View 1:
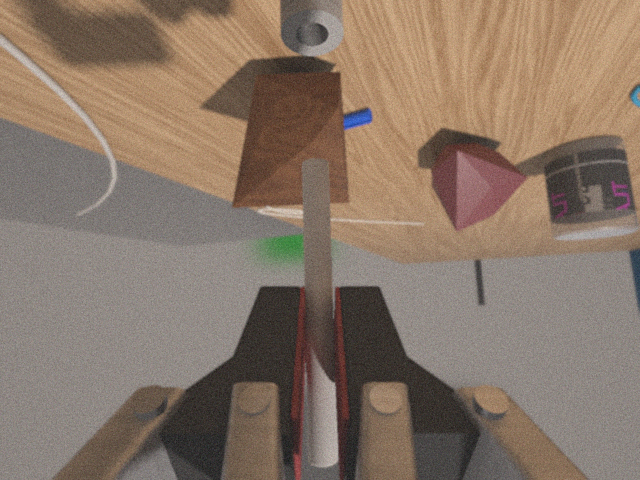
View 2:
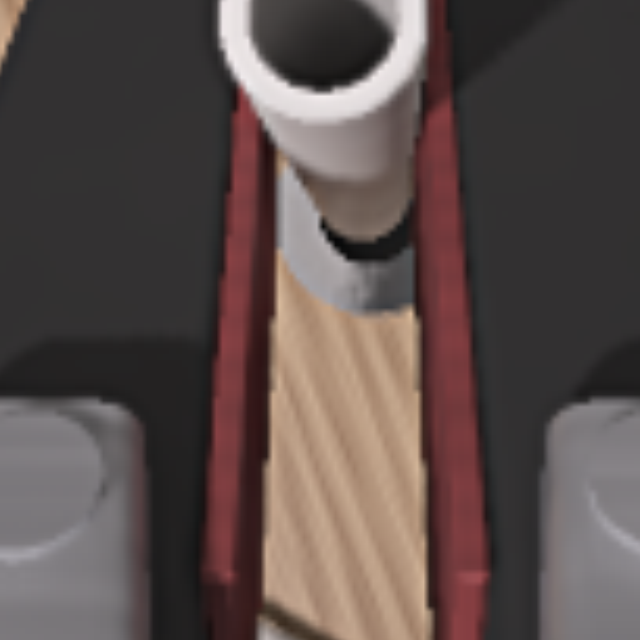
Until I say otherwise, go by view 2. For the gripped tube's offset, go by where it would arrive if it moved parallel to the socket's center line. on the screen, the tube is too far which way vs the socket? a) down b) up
a
